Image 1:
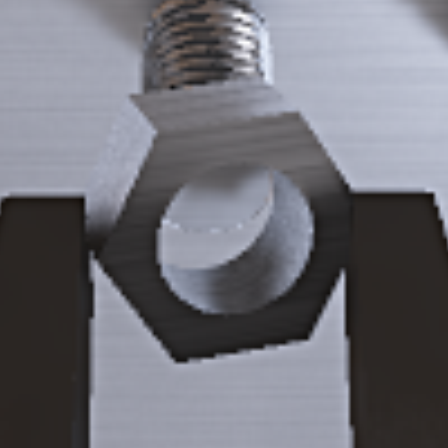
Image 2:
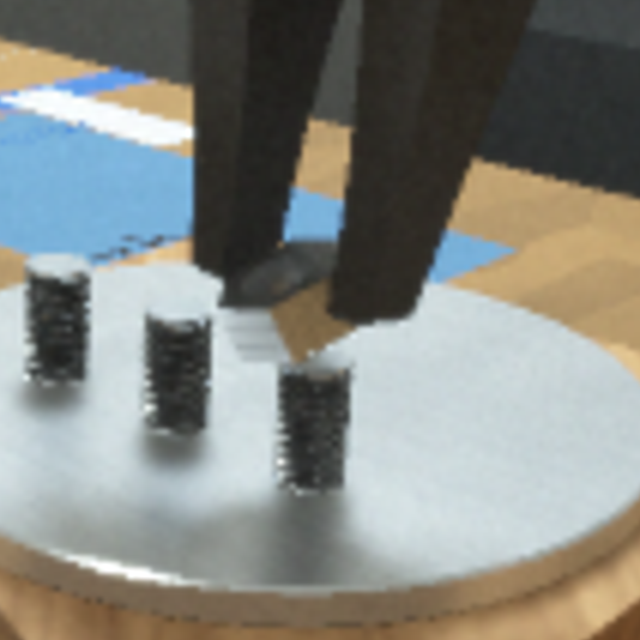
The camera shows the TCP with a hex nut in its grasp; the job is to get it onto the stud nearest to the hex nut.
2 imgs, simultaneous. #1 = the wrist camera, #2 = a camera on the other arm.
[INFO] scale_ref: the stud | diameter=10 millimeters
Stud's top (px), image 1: [206, 184]
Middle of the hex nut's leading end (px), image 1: [201, 197]
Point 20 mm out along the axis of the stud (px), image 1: [207, 386]
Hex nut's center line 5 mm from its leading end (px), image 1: [221, 221]
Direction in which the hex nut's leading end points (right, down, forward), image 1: [-0.27, -0.41, 0.87]
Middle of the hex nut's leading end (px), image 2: [304, 328]
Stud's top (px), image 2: [316, 358]
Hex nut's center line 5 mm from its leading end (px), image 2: [289, 296]
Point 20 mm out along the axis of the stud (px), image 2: [325, 212]
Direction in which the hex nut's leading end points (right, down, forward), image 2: [0.39, 0.88, 0.26]
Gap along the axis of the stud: 5.1 mm
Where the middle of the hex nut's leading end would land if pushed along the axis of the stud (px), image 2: [302, 365]
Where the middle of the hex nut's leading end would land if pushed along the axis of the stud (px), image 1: [201, 149]

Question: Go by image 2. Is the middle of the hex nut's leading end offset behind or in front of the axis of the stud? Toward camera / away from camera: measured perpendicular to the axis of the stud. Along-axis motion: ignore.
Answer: In front

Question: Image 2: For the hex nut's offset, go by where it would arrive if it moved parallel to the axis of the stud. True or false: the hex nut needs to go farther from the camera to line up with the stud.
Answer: True

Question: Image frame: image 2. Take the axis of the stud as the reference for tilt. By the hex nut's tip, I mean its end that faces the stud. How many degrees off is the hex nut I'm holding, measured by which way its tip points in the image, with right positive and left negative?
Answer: 25°

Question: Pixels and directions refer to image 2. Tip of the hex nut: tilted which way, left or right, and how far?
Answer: 25° to the right

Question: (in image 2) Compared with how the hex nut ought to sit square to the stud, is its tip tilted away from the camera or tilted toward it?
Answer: Away from the camera

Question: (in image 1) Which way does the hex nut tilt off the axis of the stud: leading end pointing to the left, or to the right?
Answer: Left

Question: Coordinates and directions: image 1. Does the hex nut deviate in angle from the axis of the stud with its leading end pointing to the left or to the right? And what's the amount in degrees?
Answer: Left, 15°
